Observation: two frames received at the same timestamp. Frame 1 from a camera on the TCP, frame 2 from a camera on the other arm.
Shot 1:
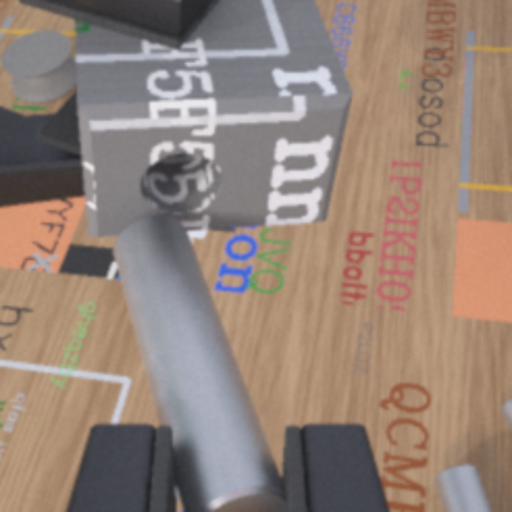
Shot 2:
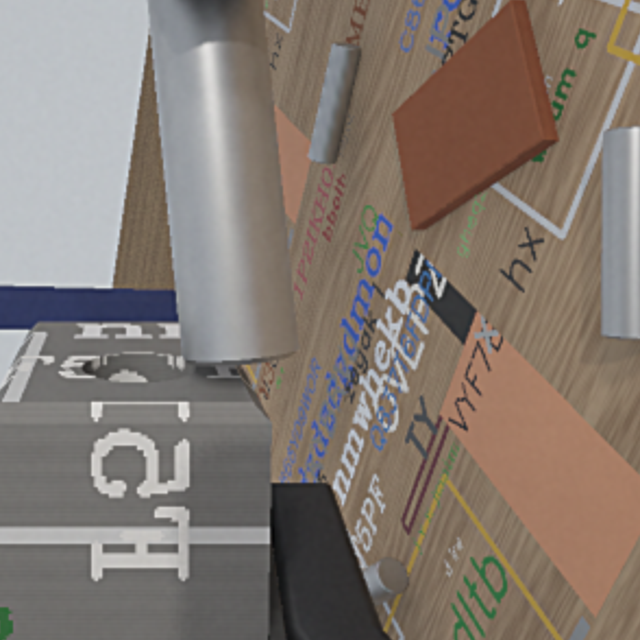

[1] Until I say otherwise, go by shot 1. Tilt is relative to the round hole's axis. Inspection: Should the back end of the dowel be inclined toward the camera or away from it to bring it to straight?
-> The back end should be inclined 4.8° away from the camera.
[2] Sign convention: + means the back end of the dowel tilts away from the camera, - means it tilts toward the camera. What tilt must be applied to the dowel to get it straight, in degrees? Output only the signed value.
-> +4.8
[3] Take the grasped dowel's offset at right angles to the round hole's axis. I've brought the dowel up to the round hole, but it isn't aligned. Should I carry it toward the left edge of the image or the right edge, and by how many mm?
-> The right edge, 6.1 mm
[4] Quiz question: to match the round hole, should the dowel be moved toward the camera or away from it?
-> Toward it
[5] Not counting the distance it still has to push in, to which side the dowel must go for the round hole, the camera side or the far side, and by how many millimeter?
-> To the camera side, 10.4 mm.
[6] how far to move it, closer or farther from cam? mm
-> closer, 10.4 mm
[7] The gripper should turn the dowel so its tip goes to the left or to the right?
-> So the tip goes to the right.
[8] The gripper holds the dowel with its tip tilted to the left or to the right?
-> The tip is tilted to the left.
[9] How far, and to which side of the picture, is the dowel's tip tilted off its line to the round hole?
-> 8.2° to the left
